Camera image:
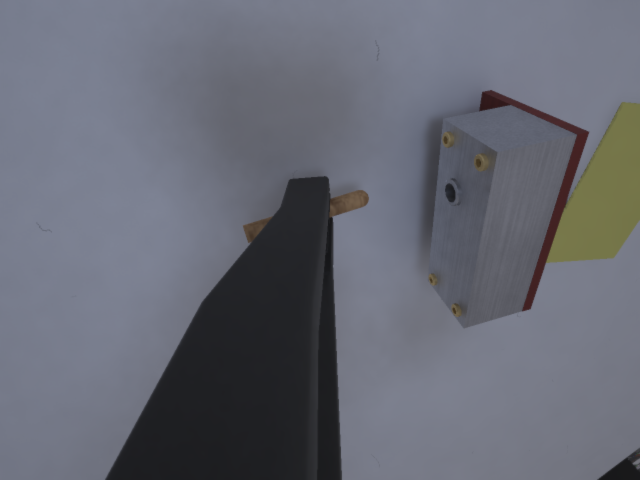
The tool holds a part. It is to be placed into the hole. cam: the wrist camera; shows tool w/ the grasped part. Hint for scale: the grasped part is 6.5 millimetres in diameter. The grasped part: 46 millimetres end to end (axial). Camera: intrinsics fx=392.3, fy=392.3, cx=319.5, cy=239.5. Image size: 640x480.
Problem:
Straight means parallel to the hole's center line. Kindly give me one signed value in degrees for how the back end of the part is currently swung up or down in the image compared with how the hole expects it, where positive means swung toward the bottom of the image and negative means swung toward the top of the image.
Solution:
+4°
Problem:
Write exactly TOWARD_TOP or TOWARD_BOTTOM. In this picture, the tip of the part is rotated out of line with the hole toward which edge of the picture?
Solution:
TOWARD_TOP
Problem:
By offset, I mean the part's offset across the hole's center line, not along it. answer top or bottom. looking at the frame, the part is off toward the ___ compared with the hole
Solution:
top
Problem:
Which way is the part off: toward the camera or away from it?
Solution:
Away from the camera, 8.5 mm.
